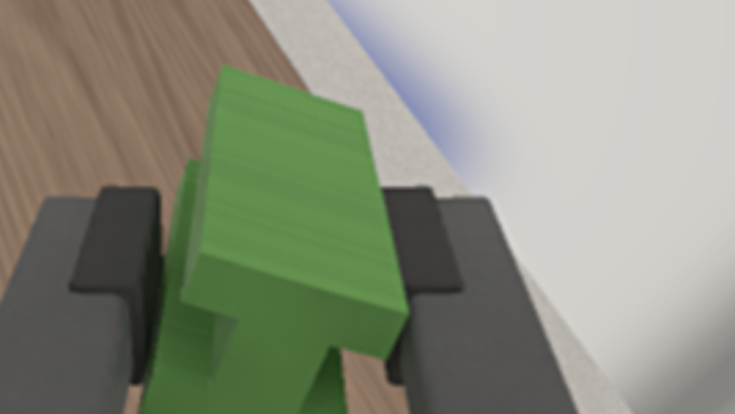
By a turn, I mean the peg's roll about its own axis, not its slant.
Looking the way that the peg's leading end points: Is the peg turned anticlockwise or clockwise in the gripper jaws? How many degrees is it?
clockwise, 20 deg
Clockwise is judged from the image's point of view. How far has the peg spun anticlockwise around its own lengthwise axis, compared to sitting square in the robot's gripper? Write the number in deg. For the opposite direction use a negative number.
-20
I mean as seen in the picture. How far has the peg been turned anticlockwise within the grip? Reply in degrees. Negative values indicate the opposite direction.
-20
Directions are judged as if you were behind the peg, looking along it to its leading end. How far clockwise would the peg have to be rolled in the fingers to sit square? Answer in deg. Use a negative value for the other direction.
-20
